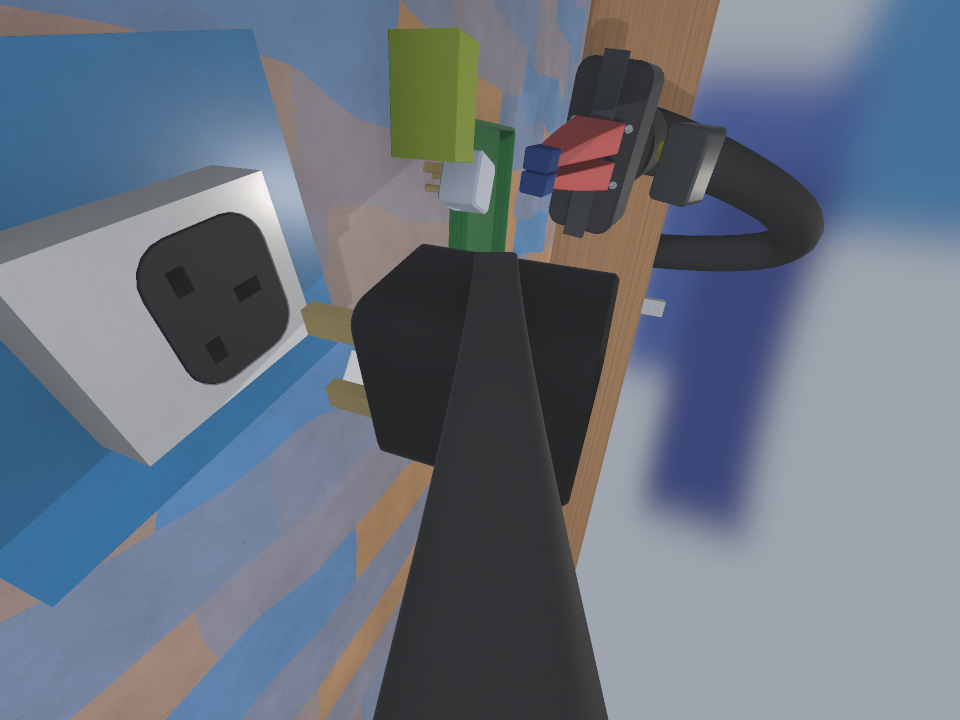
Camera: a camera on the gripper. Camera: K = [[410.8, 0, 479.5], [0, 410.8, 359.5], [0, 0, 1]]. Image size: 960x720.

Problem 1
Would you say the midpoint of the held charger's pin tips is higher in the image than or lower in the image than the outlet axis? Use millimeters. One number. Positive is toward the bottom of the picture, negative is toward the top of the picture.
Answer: 1.6
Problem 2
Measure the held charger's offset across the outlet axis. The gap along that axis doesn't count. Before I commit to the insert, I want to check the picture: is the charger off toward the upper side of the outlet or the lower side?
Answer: It's off toward the lower side in the picture.
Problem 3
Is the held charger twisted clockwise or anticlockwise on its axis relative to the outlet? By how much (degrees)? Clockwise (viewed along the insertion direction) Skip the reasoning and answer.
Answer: 1° clockwise
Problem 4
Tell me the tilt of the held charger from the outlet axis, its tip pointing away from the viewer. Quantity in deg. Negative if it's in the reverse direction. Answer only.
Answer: -2
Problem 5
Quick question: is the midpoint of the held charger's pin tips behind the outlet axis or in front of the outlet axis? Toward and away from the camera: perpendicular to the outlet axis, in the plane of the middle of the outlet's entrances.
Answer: in front
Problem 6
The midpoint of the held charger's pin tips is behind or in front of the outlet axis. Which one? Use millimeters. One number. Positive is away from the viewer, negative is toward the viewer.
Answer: -3.1
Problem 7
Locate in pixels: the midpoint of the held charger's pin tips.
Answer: (344, 334)
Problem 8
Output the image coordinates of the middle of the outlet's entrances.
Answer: (228, 301)
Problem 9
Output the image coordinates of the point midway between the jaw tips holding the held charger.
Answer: (495, 347)
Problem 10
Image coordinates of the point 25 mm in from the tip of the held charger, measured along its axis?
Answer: (435, 356)
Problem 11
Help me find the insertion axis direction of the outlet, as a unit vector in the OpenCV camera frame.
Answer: [-0.93, -0.22, 0.30]
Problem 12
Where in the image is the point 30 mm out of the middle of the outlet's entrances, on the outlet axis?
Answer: (312, 320)
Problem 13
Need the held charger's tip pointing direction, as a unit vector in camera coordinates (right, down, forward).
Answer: [-0.94, -0.21, 0.26]
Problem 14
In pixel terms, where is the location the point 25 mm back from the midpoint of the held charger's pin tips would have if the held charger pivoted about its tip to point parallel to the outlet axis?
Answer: (433, 356)
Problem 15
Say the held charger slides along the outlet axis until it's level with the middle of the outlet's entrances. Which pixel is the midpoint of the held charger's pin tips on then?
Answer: (217, 304)
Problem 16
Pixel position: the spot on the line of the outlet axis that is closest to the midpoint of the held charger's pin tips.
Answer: (353, 330)
